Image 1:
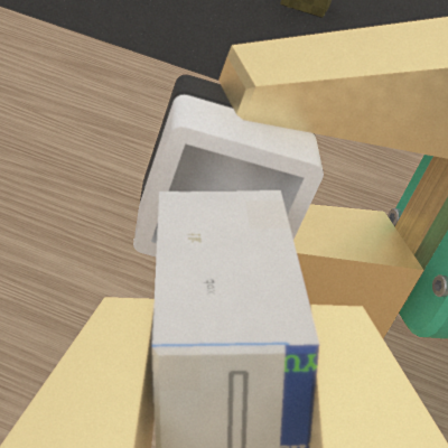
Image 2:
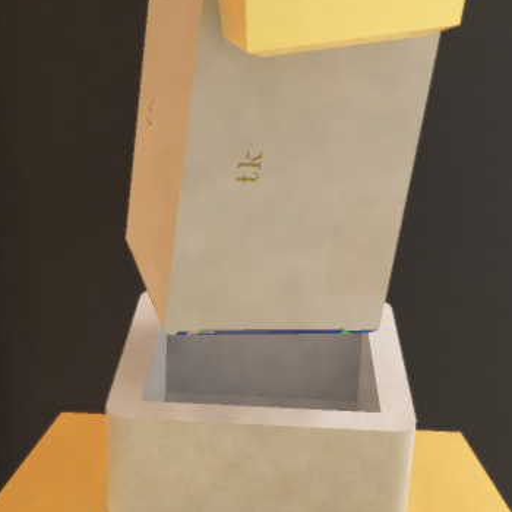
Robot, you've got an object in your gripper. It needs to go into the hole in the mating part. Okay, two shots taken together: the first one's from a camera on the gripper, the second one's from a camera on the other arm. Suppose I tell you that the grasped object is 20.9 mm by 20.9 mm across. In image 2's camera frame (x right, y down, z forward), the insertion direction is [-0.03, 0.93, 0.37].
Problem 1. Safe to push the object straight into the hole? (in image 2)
No. Tilt the object's back end 6° to the left, pivoting on its tip. Turn it 18° clockwise, as seen from its back end. Move the object 2.2 mm to the right. Then push it straight in.
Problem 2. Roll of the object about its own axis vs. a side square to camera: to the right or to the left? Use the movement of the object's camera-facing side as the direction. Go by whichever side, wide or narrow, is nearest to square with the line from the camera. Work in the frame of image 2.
Right
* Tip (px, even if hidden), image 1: (219, 241)
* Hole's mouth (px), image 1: (225, 210)
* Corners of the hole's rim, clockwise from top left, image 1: (185, 143), (304, 177), (261, 271), (150, 241)
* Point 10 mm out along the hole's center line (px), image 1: (225, 242)
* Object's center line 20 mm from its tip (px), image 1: (225, 306)
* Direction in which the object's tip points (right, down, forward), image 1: [-0.02, -0.45, 0.89]
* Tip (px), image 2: (244, 288)
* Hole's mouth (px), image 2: (263, 351)
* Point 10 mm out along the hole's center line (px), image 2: (267, 261)
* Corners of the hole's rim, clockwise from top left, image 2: (166, 300), (364, 310), (381, 412), (141, 400)
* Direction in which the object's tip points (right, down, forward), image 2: [-0.13, 0.91, 0.39]
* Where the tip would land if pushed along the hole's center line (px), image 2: (241, 348)
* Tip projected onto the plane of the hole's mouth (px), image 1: (219, 219)
